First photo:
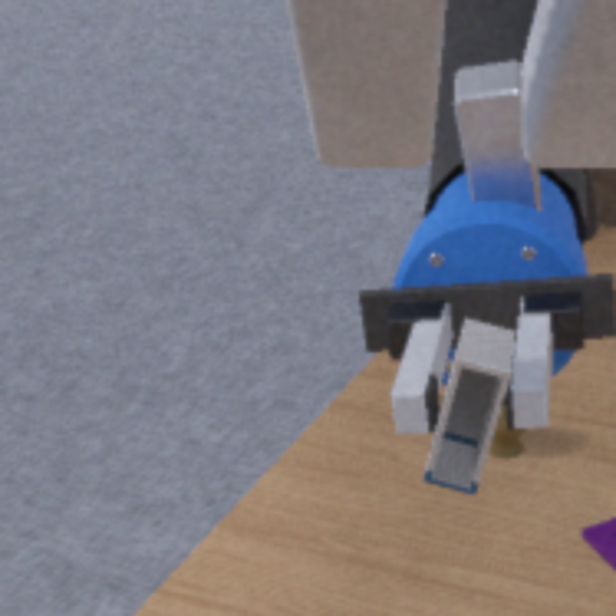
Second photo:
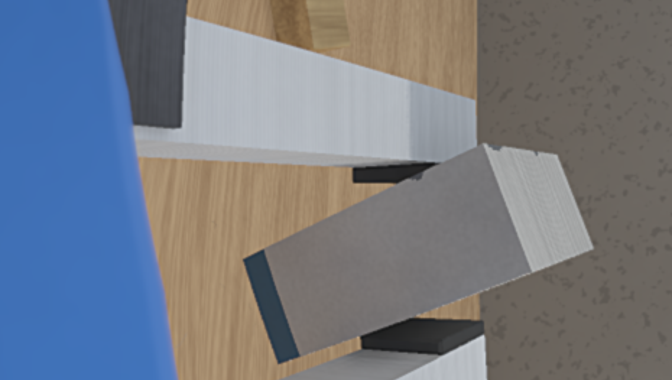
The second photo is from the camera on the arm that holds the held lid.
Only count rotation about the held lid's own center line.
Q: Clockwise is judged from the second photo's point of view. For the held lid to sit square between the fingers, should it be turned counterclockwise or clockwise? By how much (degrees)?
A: clockwise, 20°

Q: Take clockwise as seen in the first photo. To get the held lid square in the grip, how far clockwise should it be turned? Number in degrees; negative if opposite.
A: -20

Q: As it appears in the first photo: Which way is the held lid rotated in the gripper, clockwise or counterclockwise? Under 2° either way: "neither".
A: clockwise

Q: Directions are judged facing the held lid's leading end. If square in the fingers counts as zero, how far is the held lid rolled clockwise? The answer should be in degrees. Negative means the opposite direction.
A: 20
